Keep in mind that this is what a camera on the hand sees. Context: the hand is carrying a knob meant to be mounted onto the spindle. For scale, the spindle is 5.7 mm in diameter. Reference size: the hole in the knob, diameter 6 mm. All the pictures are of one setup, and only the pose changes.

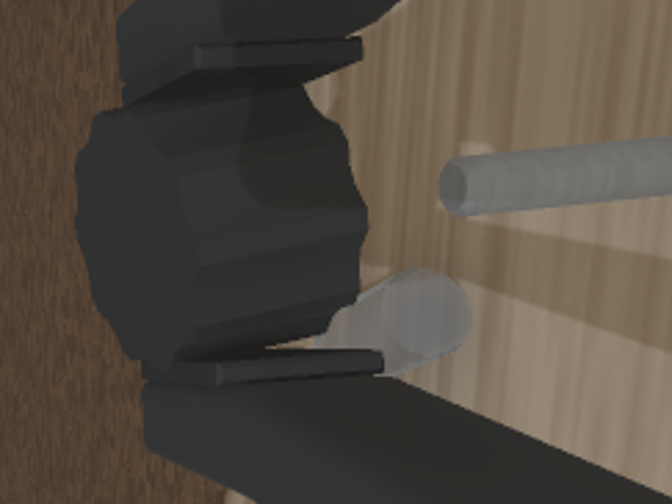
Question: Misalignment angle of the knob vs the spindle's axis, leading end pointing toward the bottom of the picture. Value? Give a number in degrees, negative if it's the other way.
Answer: -6
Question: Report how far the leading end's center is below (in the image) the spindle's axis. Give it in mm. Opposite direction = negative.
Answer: 0.4
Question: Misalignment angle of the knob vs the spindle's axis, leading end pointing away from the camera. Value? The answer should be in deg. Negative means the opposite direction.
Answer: 4
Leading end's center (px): [285, 208]

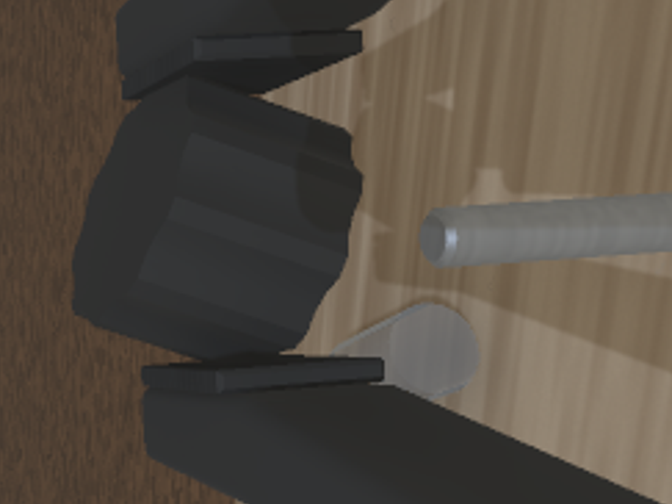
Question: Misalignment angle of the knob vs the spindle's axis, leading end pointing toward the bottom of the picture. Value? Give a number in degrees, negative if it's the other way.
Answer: 22
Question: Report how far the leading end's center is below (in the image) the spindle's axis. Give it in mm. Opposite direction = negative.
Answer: 0.2
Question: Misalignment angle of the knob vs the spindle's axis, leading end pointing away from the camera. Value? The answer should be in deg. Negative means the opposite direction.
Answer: 1
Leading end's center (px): [283, 251]

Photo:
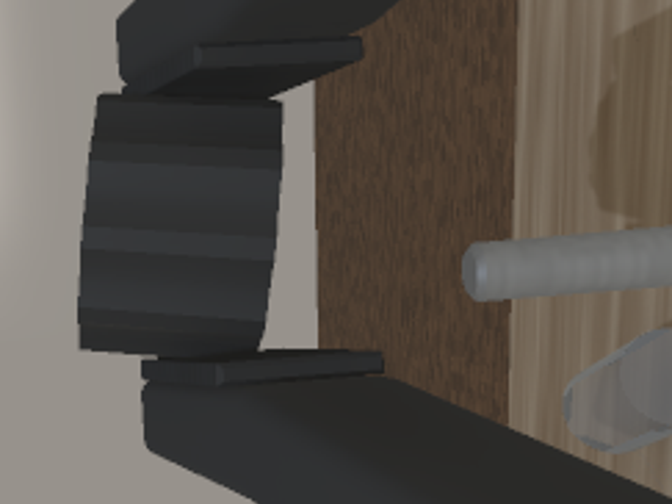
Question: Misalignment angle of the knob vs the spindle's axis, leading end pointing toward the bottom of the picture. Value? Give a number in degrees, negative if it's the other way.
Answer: 9
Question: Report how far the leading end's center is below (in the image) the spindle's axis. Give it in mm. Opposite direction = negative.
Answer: -5.7
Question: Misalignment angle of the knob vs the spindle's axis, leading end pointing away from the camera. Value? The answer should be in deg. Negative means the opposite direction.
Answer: -6
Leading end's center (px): [266, 231]

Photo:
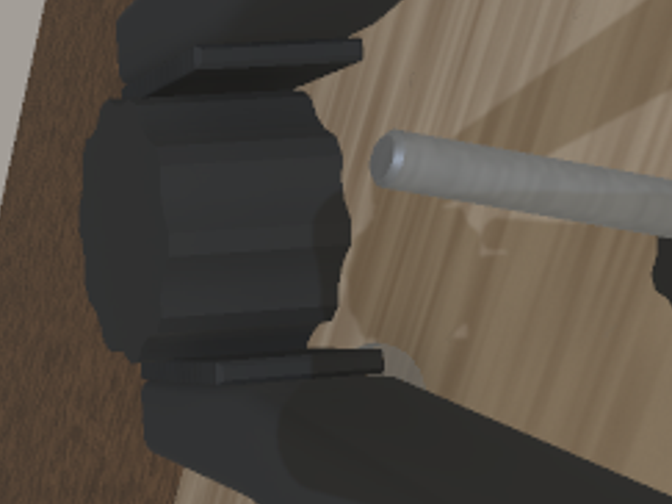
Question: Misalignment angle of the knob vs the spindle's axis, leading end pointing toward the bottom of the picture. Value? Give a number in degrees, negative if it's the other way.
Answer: -13
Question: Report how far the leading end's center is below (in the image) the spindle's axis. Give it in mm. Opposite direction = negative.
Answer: 7.6
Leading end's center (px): [284, 220]

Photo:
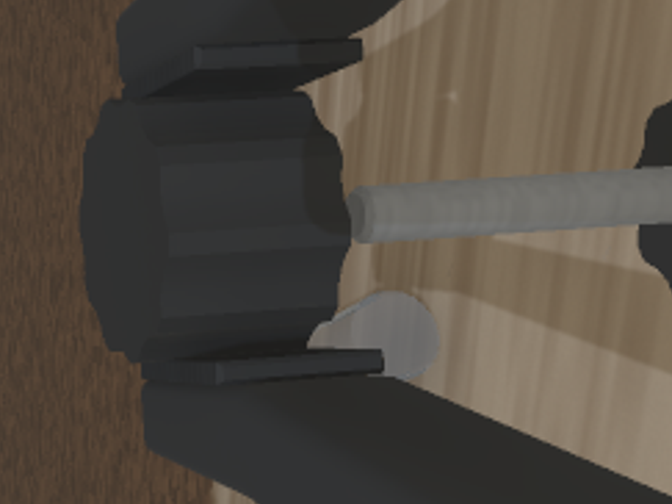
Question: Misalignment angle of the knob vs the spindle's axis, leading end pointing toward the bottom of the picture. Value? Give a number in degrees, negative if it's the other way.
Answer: 0
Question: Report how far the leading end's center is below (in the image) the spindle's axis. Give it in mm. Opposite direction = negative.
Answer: 0.0
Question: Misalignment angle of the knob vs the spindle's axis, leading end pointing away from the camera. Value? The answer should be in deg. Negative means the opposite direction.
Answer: 0
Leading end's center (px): [284, 220]

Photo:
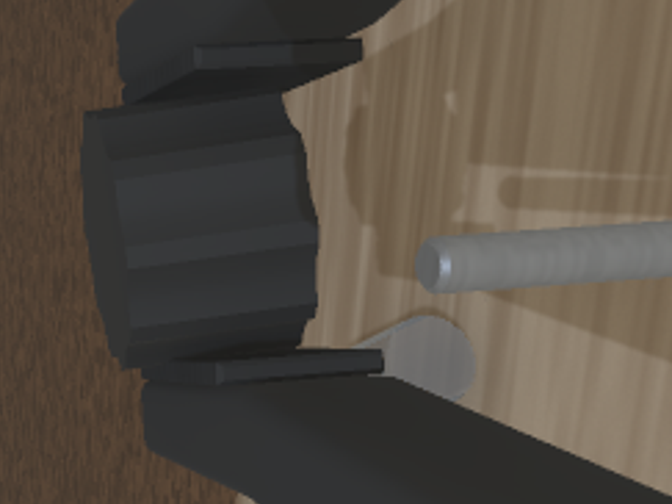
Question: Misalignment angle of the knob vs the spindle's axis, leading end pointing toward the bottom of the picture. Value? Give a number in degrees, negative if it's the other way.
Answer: -4
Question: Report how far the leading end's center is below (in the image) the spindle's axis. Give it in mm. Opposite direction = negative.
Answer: -5.9
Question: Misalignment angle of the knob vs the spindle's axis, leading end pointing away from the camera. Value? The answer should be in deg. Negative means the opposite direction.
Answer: -10
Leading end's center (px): [275, 215]

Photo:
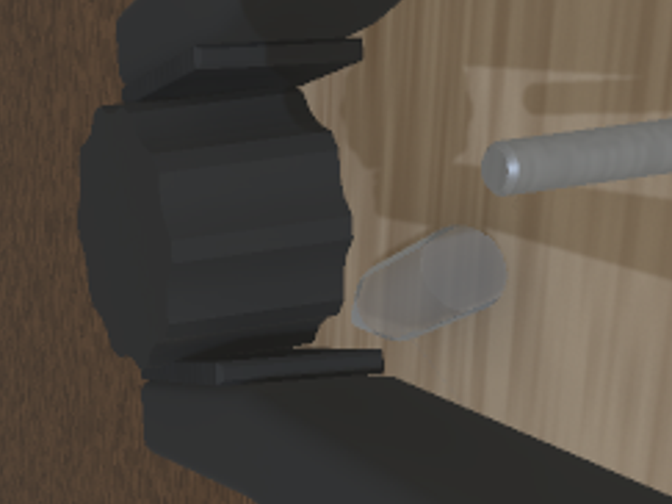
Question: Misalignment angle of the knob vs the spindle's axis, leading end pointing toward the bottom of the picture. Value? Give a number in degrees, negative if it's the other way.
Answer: 0
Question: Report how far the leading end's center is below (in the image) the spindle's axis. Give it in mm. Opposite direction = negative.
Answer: 1.7
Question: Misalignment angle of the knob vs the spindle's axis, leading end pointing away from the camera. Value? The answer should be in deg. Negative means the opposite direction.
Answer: 0
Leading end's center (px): [283, 215]

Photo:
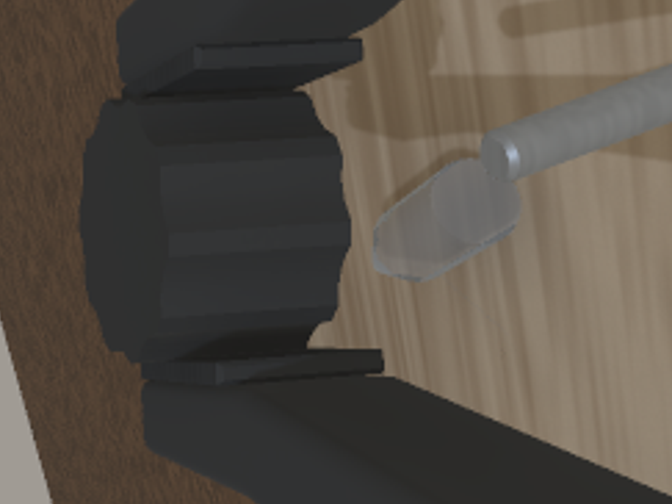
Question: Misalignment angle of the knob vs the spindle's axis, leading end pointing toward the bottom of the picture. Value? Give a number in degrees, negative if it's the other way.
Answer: 16
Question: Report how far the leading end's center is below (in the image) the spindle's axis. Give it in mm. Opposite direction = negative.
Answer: -1.6
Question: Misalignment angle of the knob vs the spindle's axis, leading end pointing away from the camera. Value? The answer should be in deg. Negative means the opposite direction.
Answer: 2
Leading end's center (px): [284, 220]
